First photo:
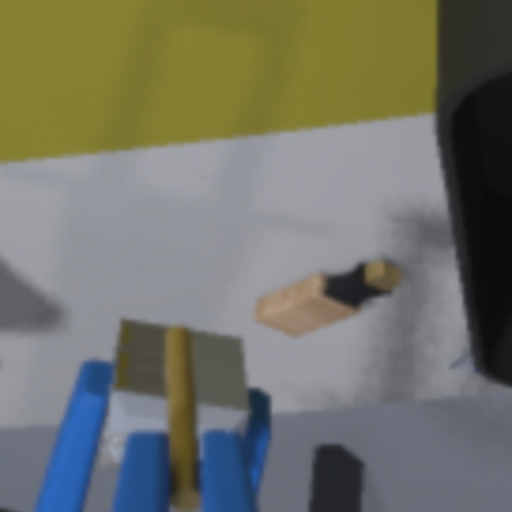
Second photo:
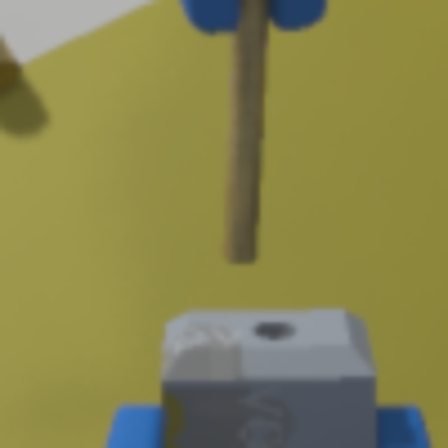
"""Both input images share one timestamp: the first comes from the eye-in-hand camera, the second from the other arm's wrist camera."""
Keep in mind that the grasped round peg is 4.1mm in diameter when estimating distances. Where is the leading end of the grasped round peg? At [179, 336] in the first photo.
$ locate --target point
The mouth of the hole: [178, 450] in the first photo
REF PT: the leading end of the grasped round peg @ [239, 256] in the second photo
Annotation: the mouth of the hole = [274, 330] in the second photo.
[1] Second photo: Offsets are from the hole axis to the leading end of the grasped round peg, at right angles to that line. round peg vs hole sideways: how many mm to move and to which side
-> 3.8 mm, right
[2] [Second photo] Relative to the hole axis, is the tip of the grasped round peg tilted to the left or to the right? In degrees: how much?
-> 3° left
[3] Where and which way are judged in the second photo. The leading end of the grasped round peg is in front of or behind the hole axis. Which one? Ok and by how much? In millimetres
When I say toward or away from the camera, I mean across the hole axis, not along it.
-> 20.4 mm behind
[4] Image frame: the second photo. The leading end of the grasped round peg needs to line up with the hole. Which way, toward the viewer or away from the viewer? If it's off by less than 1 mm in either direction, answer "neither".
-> Toward
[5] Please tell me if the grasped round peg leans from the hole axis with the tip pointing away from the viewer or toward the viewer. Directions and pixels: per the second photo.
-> Away
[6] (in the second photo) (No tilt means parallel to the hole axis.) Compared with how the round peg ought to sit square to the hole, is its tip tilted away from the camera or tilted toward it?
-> Away from the camera
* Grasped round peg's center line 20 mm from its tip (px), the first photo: [182, 416]
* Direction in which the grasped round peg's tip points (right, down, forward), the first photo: [-0.03, -0.31, 0.95]
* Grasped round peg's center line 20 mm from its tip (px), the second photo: [246, 101]
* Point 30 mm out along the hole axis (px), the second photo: [273, 54]
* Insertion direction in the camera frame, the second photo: [0.01, 0.99, 0.11]
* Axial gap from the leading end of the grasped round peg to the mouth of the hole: 0.5 mm
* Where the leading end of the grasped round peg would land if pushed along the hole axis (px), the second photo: [239, 260]
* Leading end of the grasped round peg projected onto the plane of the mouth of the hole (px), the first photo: [179, 334]
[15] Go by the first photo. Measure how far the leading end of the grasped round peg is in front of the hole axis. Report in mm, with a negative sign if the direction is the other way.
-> 20.7
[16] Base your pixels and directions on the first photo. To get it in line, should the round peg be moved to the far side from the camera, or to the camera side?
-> To the far side from the camera, 20.7 mm.
